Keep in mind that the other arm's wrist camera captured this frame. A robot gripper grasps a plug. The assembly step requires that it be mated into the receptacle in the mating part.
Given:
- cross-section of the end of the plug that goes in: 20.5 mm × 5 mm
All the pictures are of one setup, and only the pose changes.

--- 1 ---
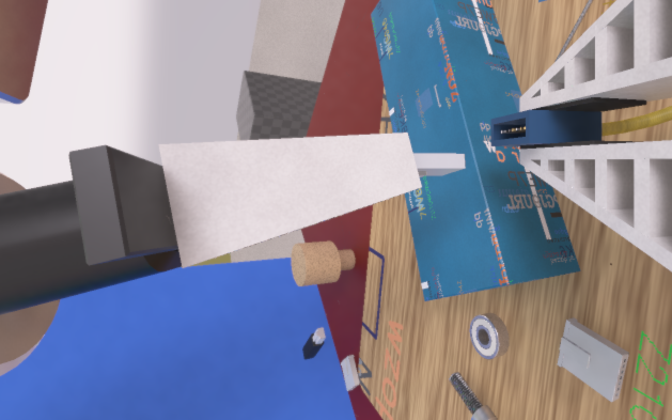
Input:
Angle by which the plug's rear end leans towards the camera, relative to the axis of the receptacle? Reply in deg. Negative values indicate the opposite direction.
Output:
+4
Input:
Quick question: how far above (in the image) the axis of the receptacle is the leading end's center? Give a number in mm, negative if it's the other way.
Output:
-12
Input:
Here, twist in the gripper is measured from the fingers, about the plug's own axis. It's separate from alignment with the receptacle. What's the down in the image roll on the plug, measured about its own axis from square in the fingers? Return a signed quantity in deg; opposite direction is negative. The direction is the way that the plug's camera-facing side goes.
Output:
0
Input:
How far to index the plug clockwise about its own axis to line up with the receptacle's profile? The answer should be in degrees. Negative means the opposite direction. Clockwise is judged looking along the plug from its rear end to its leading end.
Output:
+9
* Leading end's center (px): [453, 165]

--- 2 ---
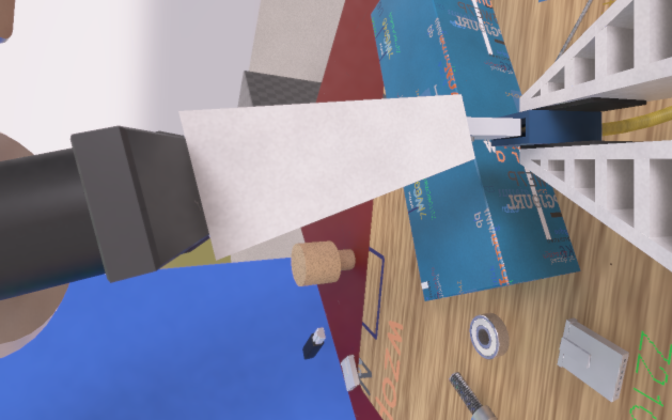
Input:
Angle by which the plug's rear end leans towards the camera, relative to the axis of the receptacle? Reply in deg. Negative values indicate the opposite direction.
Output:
0
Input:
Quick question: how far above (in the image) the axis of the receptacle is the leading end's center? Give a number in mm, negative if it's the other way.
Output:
0
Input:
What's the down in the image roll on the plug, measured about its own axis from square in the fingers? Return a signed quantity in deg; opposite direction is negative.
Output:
0
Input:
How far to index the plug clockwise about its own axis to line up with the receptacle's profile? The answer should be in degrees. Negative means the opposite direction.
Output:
0
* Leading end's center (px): [504, 129]

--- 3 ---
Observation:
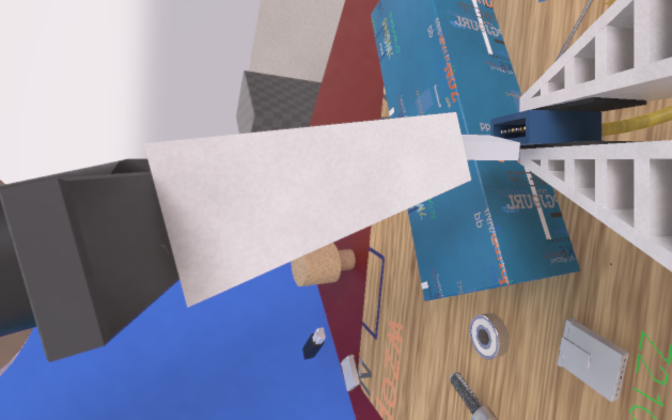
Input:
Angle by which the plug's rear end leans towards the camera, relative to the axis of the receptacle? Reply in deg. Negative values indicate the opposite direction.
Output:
-1
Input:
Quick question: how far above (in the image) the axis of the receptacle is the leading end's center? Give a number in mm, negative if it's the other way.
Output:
-5
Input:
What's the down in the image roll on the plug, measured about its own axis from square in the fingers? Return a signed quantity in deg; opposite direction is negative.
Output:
+9
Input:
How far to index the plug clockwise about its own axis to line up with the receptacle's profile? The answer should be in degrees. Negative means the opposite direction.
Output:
-9
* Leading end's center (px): [503, 146]

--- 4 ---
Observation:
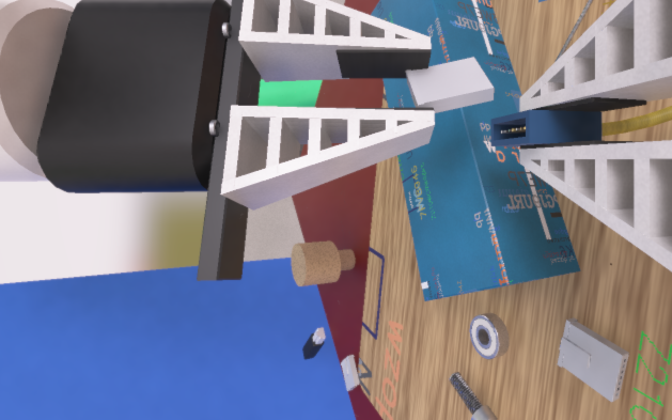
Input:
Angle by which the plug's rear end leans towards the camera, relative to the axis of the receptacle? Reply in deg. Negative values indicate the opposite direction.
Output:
-8
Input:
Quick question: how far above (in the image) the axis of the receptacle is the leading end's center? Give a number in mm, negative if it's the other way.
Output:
+17
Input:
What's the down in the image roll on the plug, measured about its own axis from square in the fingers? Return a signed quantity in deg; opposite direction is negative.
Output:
-29
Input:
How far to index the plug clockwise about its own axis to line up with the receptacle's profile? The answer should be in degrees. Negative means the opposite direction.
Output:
-43
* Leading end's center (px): [483, 77]

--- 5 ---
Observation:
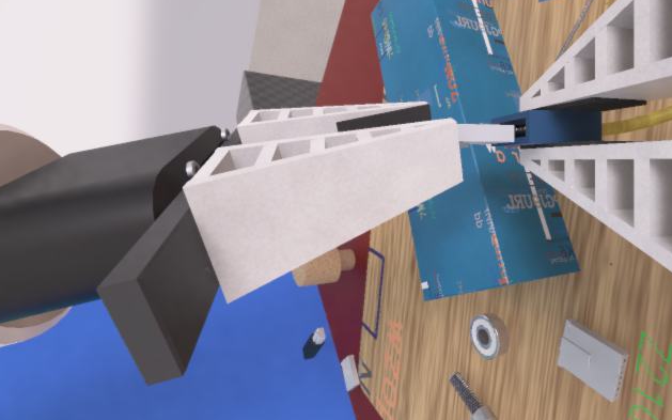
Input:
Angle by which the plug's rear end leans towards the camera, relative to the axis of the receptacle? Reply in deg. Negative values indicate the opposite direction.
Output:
0
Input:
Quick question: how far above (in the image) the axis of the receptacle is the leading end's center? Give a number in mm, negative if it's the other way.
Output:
-2
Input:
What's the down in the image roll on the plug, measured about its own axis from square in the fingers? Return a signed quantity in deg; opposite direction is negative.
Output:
-18
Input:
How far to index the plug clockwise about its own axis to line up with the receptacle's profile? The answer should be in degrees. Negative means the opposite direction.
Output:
0
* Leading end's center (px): [499, 135]

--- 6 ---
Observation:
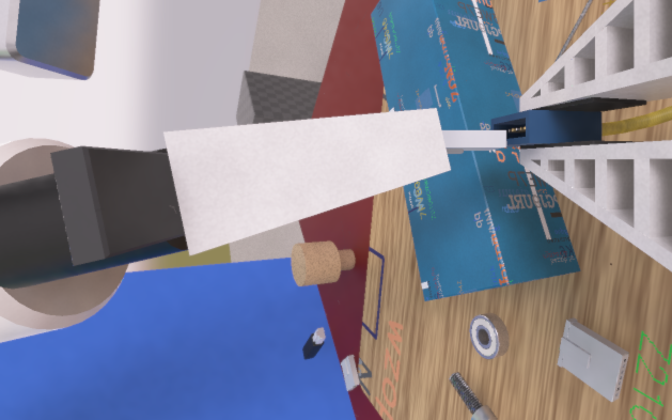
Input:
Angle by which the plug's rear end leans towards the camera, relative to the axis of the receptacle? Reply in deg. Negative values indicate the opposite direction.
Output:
-12
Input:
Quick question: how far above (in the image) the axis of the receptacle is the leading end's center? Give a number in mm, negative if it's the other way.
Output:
-4
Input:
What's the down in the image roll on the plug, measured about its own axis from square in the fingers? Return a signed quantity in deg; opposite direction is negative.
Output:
+1
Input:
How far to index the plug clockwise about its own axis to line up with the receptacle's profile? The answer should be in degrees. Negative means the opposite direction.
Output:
+1
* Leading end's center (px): [497, 141]

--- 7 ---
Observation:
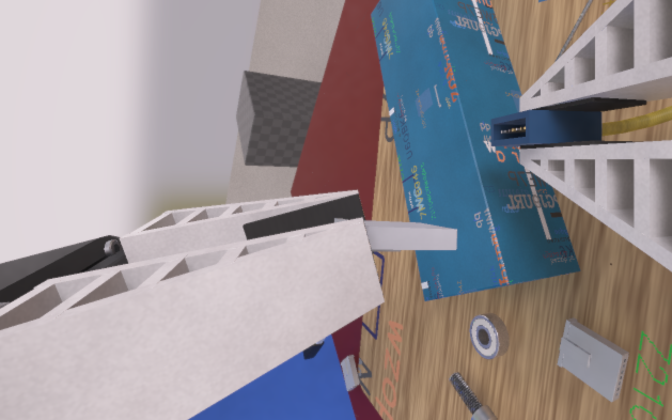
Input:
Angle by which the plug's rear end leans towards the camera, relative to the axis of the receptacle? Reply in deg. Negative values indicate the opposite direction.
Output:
+12
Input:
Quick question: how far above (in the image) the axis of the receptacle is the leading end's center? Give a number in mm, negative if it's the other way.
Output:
-30
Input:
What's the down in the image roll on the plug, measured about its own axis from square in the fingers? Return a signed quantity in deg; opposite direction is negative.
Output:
-13
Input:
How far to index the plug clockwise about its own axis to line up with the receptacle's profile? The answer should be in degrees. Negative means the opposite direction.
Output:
+4
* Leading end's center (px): [436, 235]
